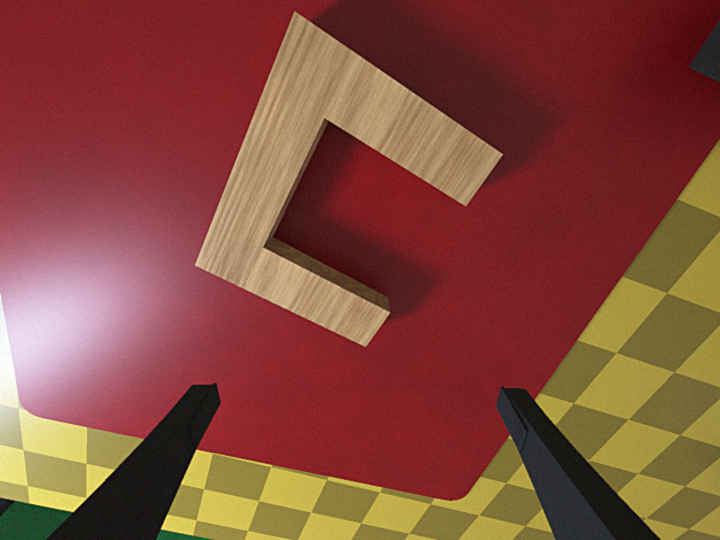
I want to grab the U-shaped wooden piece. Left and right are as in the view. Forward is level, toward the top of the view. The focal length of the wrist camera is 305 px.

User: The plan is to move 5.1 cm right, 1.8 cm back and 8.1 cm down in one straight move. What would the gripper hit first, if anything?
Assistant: The U-shaped wooden piece

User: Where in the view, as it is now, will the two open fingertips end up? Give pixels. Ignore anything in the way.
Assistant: (375, 308) and (523, 309)

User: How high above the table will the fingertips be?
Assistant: 0.2 cm
